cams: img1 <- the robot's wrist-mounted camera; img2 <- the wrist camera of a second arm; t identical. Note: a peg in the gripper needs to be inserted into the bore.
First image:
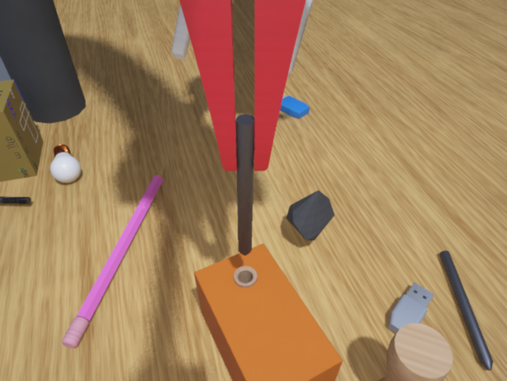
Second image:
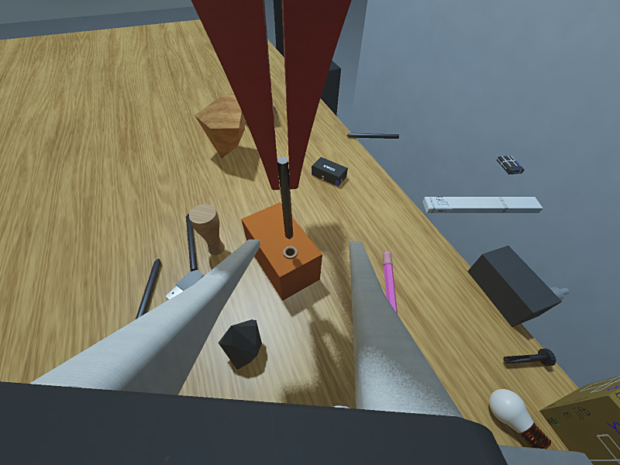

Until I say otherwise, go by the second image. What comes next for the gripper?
It's lined up and straight, so guide it straight in.
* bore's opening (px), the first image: [245, 275]
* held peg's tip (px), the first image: [244, 254]
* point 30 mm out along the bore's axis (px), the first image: [244, 235]
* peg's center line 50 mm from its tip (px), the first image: [245, 167]
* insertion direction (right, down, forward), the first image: [0.00, 0.72, 0.69]
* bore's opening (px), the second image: [290, 251]
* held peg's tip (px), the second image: [289, 238]
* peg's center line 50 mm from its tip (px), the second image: [285, 187]
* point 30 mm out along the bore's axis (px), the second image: [288, 227]
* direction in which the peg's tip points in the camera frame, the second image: [0.00, 0.62, 0.78]
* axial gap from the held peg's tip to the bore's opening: 17.1 mm
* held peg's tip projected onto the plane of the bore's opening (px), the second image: [290, 251]
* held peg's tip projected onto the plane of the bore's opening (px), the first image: [245, 276]
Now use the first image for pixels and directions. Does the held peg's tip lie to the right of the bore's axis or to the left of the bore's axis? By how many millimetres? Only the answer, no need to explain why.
0.0 mm
